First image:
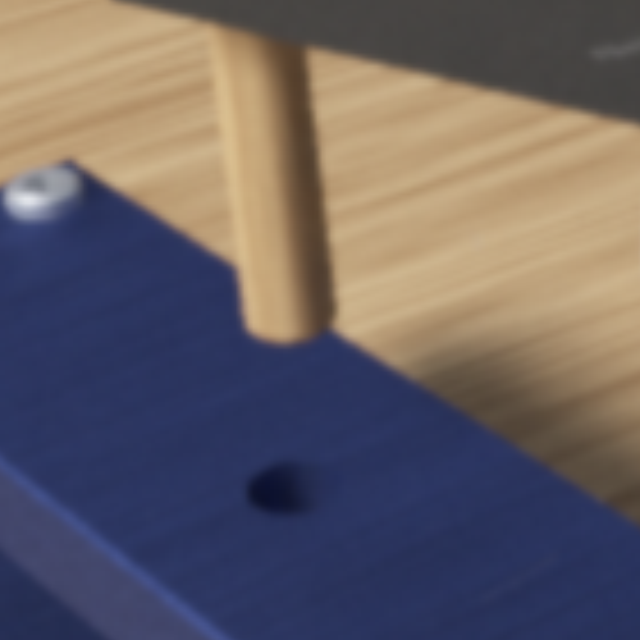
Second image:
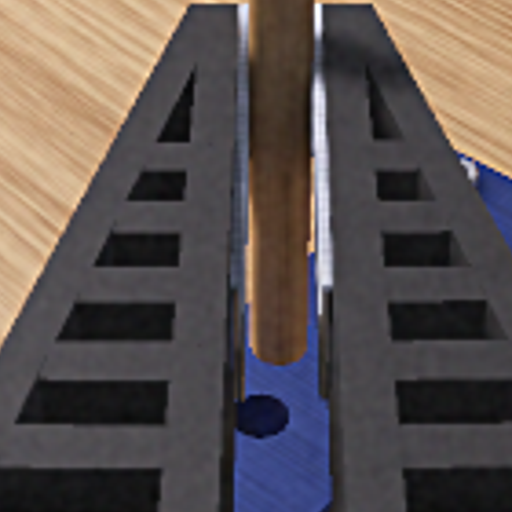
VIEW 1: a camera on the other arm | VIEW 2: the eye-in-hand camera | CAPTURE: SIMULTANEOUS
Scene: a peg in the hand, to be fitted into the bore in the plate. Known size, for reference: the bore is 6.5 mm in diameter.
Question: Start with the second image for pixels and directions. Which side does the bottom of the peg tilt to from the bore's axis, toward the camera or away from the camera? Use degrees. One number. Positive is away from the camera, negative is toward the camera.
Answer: -1
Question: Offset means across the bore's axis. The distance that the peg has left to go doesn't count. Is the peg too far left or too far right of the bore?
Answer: right
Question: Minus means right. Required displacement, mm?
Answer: 2 mm
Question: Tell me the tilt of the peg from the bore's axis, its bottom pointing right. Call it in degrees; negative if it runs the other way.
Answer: 0
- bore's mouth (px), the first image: (296, 487)
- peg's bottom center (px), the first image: (293, 326)
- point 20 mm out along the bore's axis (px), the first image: (263, 215)
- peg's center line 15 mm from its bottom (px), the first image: (267, 115)
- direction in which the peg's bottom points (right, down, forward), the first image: [0.11, 0.87, 0.47]
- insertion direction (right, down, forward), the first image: [0.10, 0.87, 0.48]
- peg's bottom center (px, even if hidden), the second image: (279, 350)
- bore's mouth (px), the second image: (260, 415)
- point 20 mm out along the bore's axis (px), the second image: (258, 283)
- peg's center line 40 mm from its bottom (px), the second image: (281, 29)
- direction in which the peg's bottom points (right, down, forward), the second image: [-0.02, 0.80, 0.60]
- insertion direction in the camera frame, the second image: [-0.01, 0.79, 0.61]
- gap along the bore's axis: 11 mm
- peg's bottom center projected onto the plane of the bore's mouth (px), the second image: (279, 418)
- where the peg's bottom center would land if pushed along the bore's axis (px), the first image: (310, 470)
